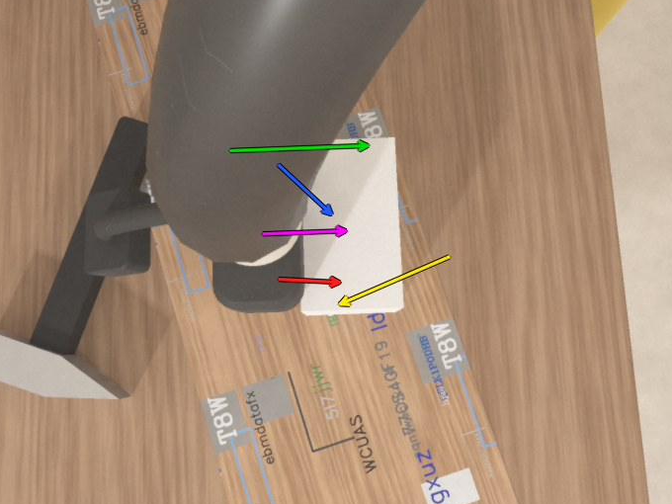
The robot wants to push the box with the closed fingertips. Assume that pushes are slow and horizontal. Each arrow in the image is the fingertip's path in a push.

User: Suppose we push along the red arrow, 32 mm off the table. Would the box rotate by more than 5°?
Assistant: Yes

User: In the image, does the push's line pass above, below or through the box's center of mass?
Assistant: Below it

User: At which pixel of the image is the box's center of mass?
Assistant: [348, 231]

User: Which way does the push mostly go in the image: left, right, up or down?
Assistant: right

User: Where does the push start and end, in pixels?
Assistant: From [279, 279] to [339, 282]
